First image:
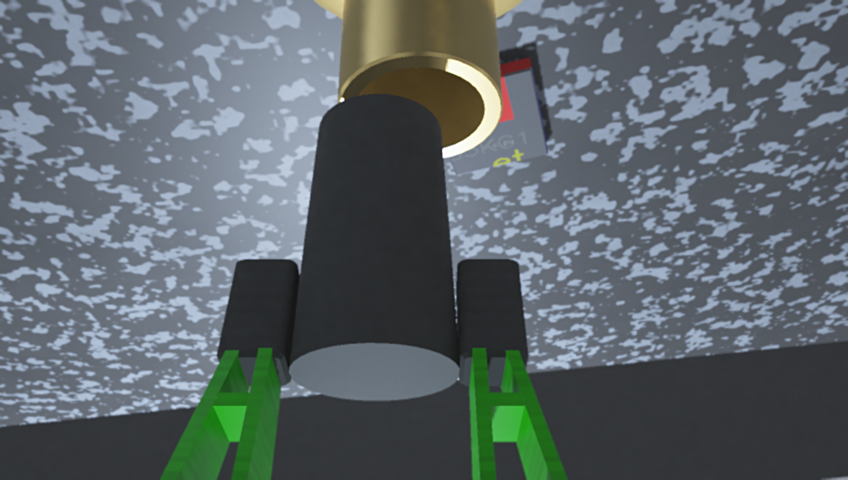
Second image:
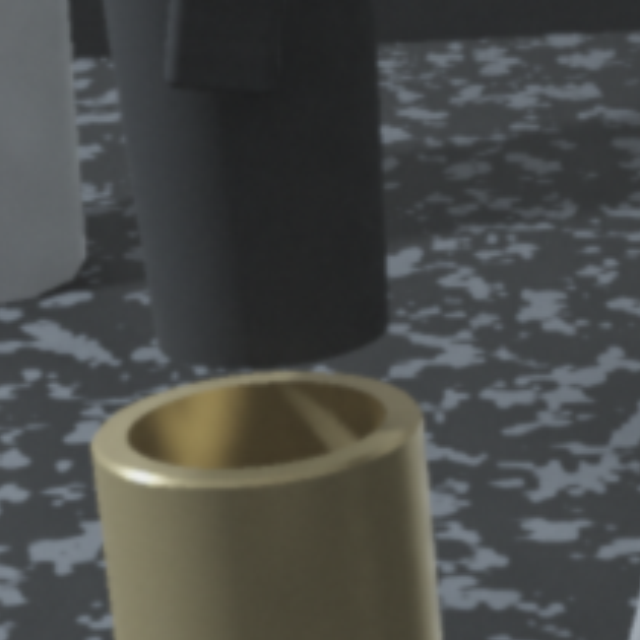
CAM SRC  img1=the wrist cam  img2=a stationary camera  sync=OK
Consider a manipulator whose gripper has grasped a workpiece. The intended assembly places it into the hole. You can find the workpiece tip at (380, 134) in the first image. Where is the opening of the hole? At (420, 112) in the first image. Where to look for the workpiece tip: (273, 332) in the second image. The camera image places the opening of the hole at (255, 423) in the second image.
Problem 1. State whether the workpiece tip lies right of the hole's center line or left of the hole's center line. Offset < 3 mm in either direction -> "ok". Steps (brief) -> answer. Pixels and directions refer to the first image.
Tip at (380, 134), hole at (420, 112)
Gap along the axis ≈ 5.3 mm
Pushed straight in, it lands at (381, 106)
Its miss has a component of 39.2 px left
Scale that way ≈ 6.64 px/mm
Offset = 39.2 / 6.64 = 5.9 mm
Final answer: Left
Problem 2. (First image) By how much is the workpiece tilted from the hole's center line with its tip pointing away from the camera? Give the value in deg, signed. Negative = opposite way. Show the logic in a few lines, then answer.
If it were straight, the workpiece would be seen about 52° from end-on
It's seen about 52° from end-on
Its tail end leans 52 - 52 = 0°
Final answer: 0
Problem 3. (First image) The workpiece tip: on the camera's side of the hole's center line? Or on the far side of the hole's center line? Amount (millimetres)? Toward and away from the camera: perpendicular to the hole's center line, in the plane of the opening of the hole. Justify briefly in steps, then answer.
The first image: tip at (380, 134), hole at (420, 112)
The second image: tip at (273, 332), hole at (255, 423)
Let g be the gap along the axis, d the offset away from the first image's camera, and s the offset to the right in the first image
s ≈ -5.9 mm
In the first image it looks 3.1 mm out along the axis: 0.77 g + 0.64 d + 0.02 s = 3.1
In the second image it looks 2.0 mm across the axis (right is positive): -0.99 d - 0.13 s = 2.0
Solving: g = 5.2 mm, d = -1.2 mm
Final answer: Camera's side, 1.2 mm
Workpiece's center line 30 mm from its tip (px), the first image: (376, 324)
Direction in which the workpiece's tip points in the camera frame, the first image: [-0.01, -0.87, 0.49]
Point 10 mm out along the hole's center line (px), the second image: (242, 296)
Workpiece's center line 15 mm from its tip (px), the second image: (253, 142)
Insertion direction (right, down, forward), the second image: [0.10, 0.95, 0.29]
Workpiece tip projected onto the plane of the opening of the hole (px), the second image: (279, 396)
